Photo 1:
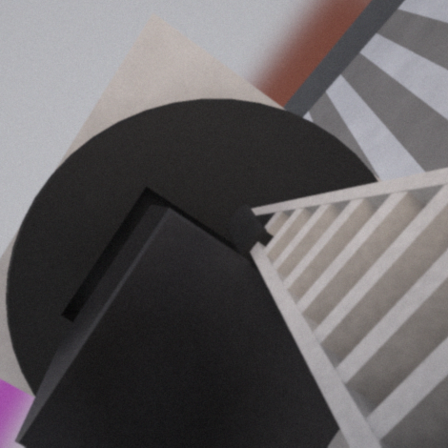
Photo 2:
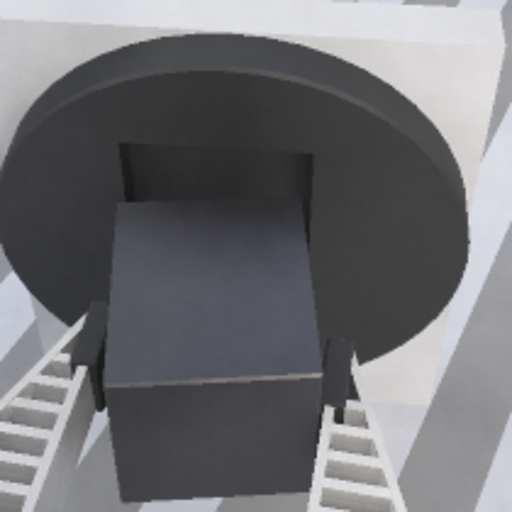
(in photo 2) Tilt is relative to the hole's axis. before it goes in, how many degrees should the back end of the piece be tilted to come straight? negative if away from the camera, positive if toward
-4°
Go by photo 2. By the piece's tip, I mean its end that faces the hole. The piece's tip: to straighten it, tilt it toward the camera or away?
Toward, by 4°.
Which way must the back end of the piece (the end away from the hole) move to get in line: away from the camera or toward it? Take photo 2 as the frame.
Away from the camera
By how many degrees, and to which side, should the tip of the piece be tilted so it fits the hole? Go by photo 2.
7° to the right
